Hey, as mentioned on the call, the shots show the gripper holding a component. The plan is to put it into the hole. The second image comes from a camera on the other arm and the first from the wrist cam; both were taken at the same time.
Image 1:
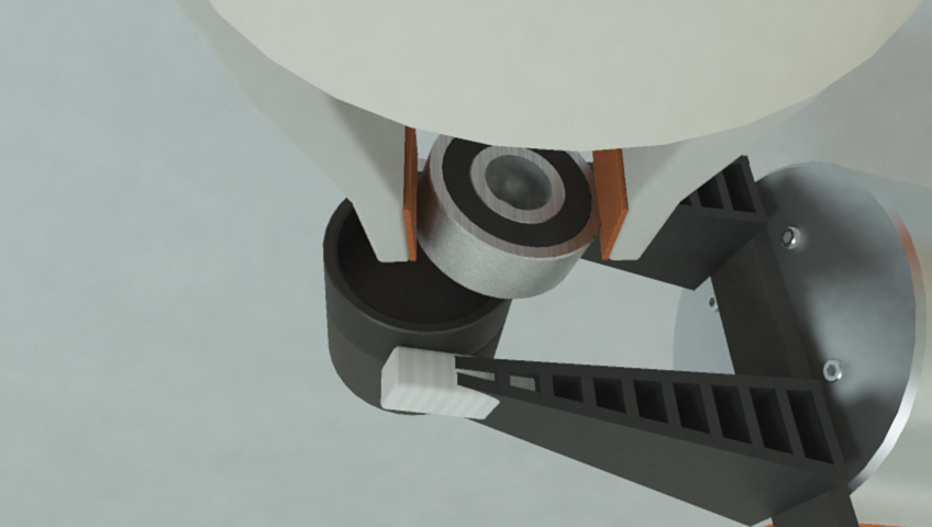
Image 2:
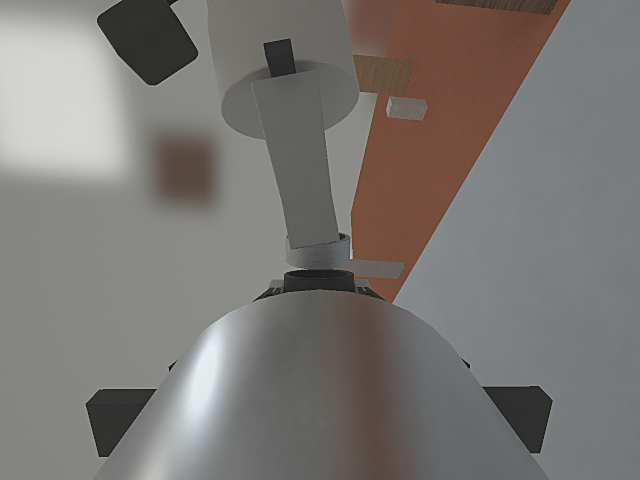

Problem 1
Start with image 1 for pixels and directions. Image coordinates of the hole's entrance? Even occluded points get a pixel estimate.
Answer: (424, 246)
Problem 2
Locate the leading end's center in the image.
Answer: (495, 224)
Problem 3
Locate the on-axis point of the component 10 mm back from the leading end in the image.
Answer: (514, 189)
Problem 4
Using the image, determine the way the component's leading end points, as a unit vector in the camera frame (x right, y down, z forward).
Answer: [-0.29, 0.55, 0.78]
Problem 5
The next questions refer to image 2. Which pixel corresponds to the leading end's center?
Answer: (317, 259)
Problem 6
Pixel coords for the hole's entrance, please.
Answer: (319, 273)
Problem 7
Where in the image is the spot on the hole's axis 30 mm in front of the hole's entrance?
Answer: (318, 218)
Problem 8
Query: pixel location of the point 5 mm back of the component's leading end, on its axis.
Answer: (317, 250)
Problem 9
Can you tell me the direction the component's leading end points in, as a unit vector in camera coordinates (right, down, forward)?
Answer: [0.00, 0.98, 0.21]
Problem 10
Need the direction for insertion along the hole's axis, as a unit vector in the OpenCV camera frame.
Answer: [0.01, 1.00, 0.03]
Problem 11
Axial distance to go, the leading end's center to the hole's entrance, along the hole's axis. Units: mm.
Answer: 8.5 mm
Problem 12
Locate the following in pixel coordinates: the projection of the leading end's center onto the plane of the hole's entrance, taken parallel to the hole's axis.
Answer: (318, 276)
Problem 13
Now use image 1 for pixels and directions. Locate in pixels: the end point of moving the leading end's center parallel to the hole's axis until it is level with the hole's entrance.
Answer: (489, 250)
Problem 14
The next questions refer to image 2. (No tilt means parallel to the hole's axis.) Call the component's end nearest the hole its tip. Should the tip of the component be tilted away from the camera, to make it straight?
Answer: No
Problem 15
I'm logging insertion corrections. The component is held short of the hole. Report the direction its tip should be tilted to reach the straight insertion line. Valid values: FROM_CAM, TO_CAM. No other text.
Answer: TO_CAM
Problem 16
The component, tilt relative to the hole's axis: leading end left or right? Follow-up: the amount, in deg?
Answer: 0°
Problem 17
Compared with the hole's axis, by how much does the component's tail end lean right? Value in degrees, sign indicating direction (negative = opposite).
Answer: 0
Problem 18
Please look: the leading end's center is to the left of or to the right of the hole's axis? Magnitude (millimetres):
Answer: Left, 0.6 mm
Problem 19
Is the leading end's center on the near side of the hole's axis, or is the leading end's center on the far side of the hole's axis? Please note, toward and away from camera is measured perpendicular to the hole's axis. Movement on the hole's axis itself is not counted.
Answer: Near side
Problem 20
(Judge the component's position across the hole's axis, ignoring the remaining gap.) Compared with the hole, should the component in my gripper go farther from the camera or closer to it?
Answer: It should go farther from the camera.
